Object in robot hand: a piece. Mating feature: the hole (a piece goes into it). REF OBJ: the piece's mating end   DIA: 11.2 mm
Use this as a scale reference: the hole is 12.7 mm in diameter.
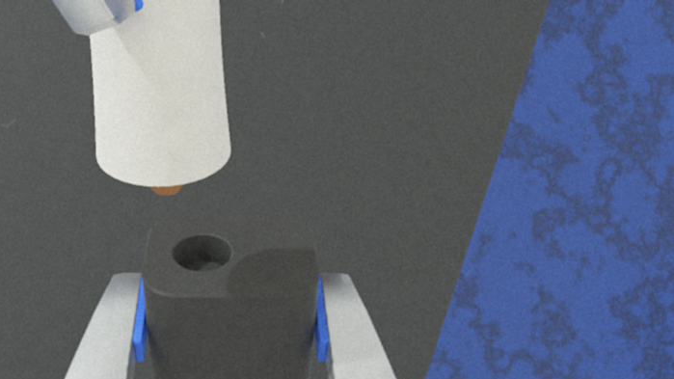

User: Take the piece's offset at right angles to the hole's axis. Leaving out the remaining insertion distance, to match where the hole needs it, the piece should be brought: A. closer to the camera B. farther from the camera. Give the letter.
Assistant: B
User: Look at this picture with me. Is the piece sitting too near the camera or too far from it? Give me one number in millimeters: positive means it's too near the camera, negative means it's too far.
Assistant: +12.4 mm
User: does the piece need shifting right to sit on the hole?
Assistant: yes
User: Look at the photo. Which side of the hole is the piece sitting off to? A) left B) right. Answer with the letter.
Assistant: A
